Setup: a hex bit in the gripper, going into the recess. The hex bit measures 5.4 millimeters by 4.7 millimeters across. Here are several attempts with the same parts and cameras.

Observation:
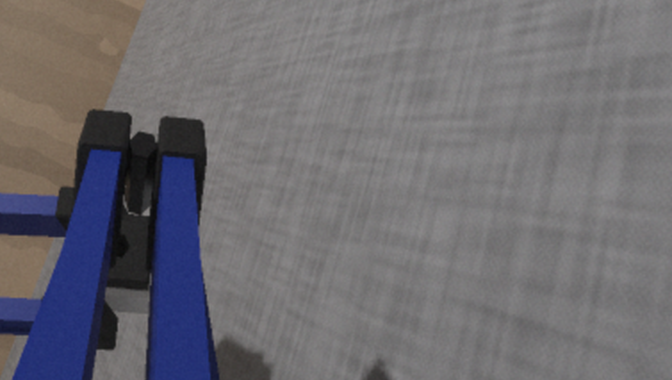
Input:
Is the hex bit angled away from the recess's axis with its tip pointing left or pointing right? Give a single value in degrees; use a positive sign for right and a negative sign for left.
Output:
0
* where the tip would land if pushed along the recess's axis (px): (133, 242)

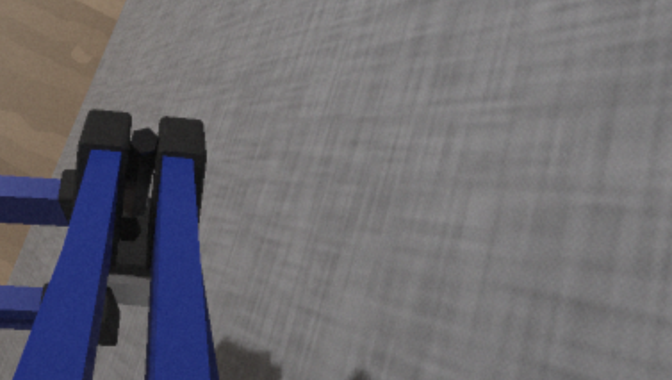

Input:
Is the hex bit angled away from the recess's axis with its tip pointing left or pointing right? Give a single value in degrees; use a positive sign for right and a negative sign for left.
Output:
2
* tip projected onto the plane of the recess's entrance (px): (128, 229)

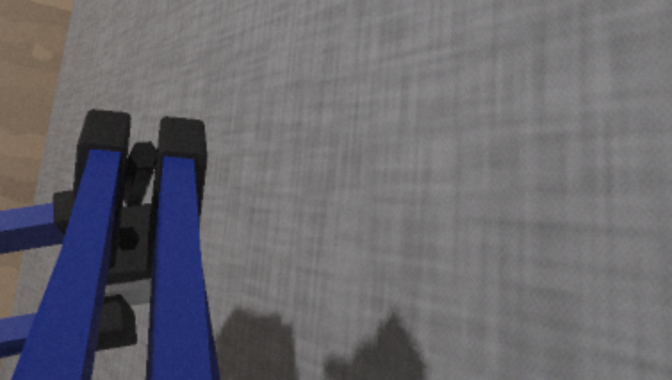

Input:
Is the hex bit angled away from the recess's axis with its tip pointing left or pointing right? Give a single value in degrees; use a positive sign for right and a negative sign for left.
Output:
-2
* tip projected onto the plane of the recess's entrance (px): (129, 230)

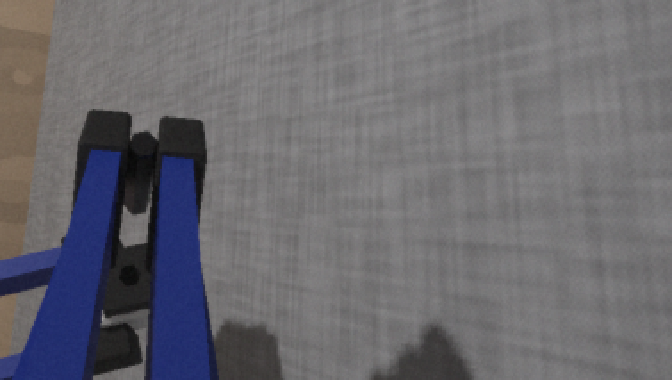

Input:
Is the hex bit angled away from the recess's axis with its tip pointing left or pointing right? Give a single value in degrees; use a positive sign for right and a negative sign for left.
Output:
0
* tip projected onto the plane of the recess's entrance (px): (129, 275)

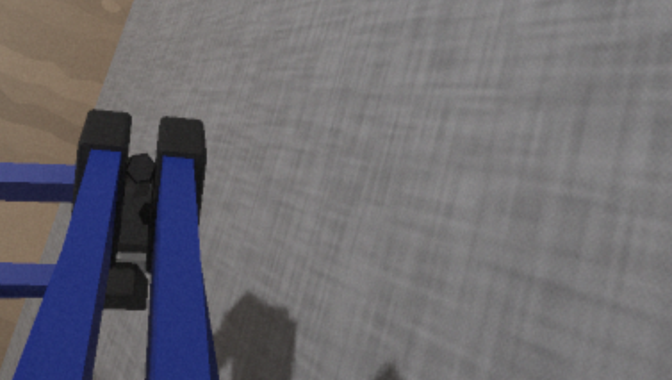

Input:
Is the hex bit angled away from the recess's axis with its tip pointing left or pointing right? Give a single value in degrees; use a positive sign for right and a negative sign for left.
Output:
1
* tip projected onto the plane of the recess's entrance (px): (134, 220)

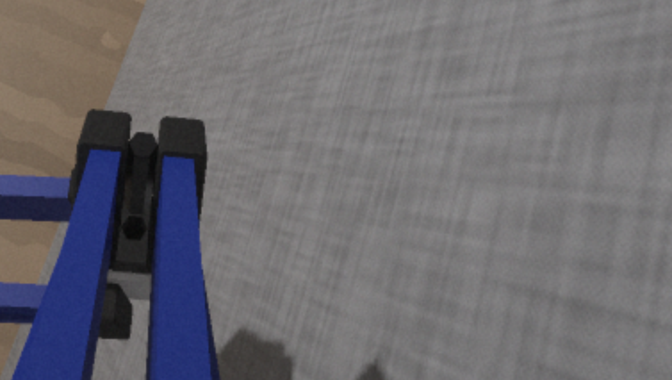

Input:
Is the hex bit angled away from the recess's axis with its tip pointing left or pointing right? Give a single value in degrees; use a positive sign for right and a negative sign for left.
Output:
0
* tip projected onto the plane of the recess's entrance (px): (134, 227)

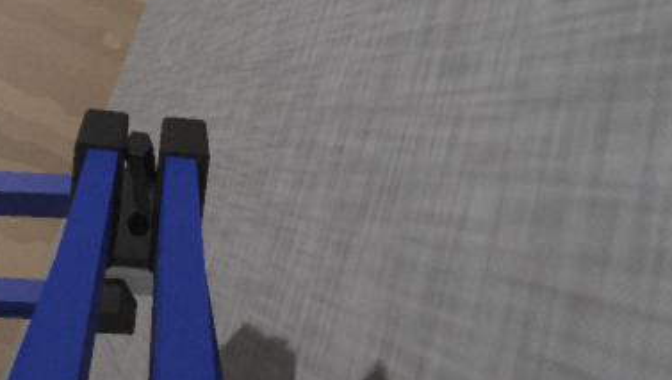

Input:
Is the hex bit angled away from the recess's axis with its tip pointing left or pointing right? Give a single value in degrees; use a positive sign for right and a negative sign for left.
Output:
6
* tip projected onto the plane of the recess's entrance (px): (143, 230)

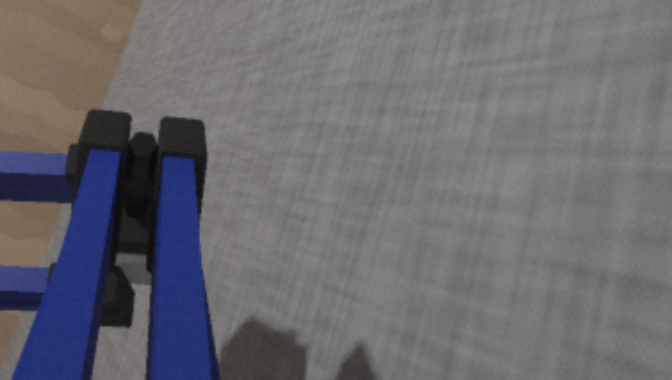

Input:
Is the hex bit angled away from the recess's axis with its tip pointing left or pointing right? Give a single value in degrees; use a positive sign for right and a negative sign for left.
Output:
0
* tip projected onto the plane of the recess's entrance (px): (136, 205)
